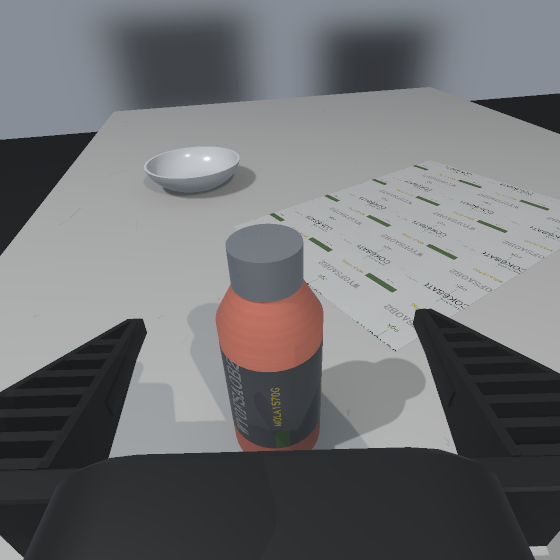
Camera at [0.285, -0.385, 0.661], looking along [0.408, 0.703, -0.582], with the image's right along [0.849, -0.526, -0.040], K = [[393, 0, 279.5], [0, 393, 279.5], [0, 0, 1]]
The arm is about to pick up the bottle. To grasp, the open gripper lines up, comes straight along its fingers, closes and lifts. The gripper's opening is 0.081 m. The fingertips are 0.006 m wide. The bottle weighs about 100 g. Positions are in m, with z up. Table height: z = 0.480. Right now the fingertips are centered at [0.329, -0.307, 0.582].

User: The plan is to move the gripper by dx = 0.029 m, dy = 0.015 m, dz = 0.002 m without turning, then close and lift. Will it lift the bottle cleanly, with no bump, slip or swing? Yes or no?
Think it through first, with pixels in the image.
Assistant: Open fingertips: [212, 267] and [440, 259]
Their height above the table: 0.104 m
Way in: clear.
The fingers overlap it by 0.008 m from their tips.
They only catch its edge, so the first finger pushes it aside.
Answer: No
